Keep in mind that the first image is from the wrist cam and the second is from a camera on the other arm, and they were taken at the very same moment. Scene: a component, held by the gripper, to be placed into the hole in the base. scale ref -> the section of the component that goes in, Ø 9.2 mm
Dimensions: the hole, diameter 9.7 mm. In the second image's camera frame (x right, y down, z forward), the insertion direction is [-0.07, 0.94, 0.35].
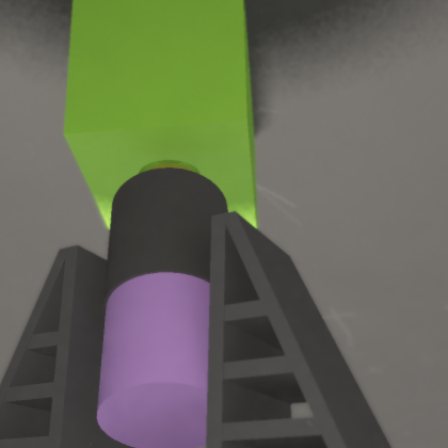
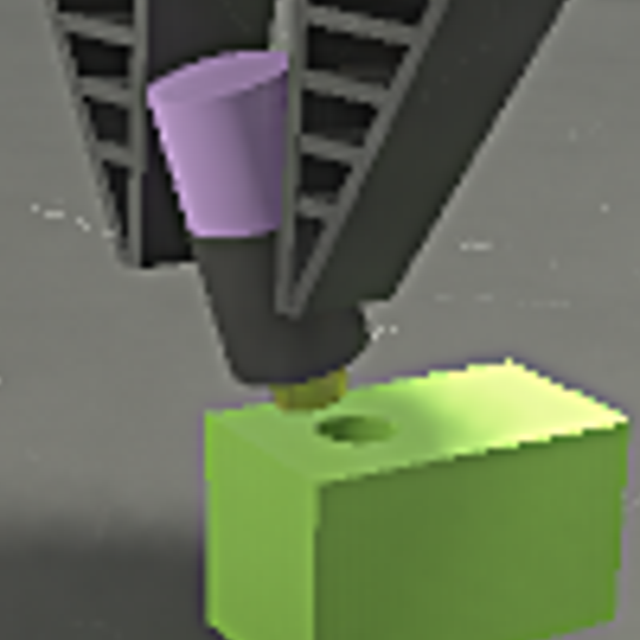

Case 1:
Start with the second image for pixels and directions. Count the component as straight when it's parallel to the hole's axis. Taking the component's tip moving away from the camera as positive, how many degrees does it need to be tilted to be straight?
-7°
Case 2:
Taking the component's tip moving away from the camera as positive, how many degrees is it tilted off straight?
7°
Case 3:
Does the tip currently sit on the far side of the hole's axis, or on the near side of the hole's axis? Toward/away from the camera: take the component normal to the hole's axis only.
Near side
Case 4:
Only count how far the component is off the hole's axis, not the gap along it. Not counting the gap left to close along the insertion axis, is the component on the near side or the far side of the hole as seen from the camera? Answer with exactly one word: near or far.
near
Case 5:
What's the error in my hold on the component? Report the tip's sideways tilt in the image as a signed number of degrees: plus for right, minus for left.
15°
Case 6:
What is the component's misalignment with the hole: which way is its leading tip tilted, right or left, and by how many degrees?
Right, 15 degrees
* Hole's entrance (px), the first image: (169, 177)
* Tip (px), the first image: (170, 185)
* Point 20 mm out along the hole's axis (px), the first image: (168, 294)
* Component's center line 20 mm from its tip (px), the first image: (168, 289)
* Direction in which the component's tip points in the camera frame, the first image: [0.00, -0.79, 0.61]
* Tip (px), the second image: (312, 395)
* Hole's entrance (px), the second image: (357, 428)
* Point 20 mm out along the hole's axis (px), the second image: (361, 268)
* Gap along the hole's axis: 5 mm
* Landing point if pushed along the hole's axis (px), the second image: (312, 433)
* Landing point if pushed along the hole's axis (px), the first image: (170, 157)
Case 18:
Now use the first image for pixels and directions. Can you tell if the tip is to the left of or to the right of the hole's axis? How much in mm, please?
0 mm
